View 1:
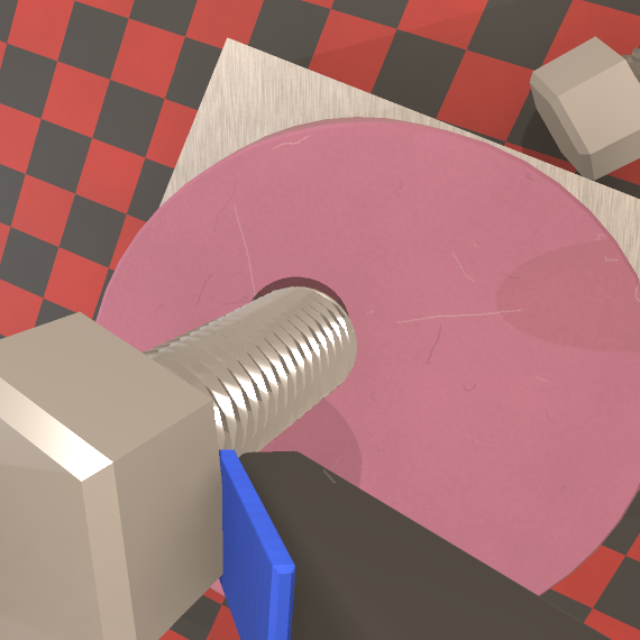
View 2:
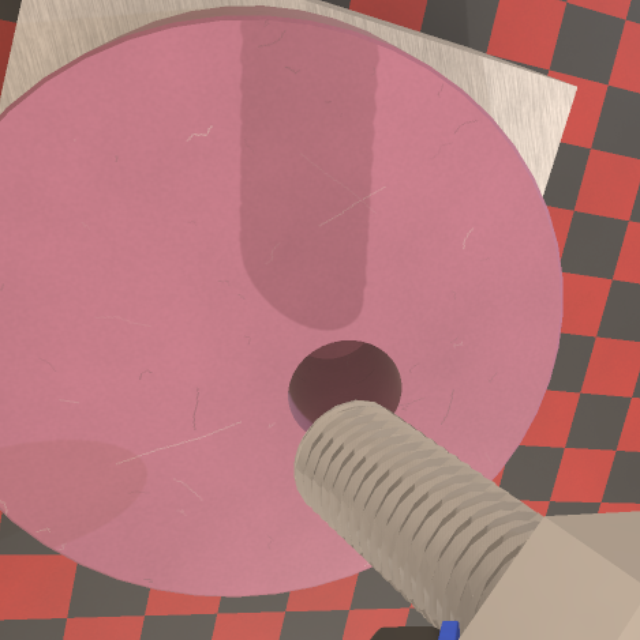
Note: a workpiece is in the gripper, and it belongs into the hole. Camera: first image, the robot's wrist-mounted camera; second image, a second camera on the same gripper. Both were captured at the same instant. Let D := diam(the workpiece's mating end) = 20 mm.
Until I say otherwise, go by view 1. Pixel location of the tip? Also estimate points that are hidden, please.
(303, 340)
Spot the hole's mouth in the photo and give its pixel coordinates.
(296, 327)
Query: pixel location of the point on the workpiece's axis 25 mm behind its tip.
(237, 380)
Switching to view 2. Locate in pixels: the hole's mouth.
(345, 392)
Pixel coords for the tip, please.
(347, 454)
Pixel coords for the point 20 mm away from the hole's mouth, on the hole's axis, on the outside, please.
(356, 441)
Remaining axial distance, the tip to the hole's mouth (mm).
18 mm
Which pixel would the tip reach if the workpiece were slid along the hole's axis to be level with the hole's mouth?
(339, 408)
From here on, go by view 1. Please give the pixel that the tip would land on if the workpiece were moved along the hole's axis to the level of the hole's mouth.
(305, 313)
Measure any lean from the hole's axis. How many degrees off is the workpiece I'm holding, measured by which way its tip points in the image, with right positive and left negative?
21°
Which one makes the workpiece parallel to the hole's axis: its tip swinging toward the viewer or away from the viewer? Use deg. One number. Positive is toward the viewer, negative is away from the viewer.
-1
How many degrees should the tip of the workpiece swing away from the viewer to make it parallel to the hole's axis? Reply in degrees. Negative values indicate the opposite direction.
1
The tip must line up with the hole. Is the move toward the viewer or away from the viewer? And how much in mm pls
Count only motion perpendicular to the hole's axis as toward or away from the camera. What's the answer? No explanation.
3 mm away
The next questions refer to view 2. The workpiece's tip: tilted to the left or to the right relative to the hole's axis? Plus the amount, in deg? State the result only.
21° left
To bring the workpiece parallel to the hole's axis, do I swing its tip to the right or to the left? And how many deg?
21° right
